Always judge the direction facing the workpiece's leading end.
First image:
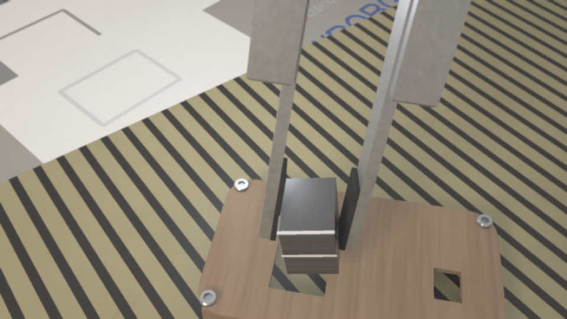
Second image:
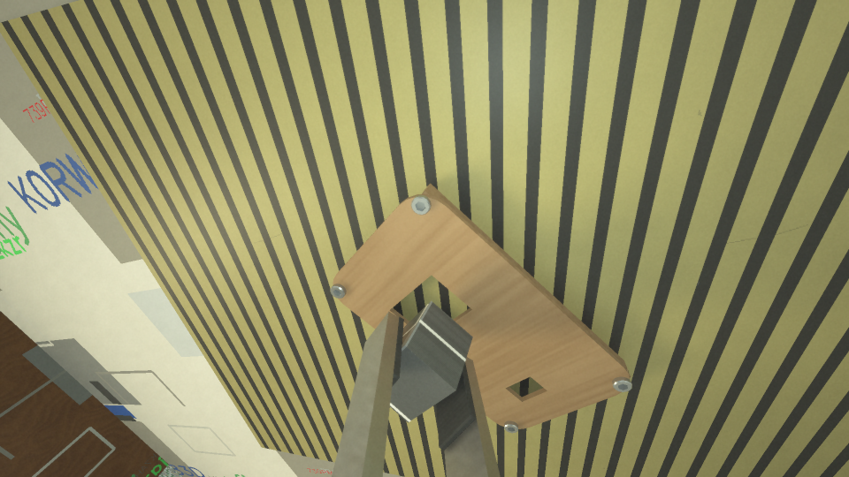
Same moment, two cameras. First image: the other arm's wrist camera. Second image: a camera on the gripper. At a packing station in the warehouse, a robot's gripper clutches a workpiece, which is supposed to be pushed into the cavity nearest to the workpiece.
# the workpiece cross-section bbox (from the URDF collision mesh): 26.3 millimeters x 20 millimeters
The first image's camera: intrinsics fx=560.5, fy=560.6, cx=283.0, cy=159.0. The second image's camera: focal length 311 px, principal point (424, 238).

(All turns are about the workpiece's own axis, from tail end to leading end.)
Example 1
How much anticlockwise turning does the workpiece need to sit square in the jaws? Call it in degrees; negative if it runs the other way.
0
